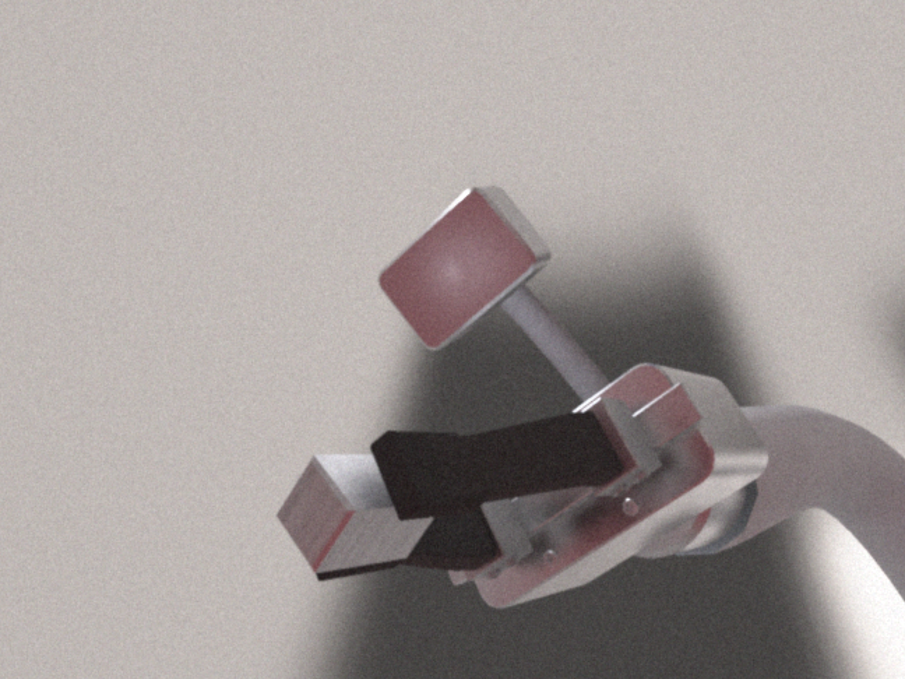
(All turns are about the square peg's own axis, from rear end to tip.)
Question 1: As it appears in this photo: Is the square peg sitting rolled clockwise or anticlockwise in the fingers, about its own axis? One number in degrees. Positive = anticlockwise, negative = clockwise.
18.5

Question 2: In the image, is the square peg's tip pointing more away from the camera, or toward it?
Toward

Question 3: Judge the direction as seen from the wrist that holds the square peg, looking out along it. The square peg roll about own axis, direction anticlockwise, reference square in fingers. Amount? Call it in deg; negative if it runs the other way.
-18.5

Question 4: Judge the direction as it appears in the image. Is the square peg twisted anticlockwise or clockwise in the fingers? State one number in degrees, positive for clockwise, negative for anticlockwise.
-18.5

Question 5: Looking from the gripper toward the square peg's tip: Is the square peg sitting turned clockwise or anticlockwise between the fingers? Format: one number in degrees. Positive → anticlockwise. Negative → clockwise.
-18.5
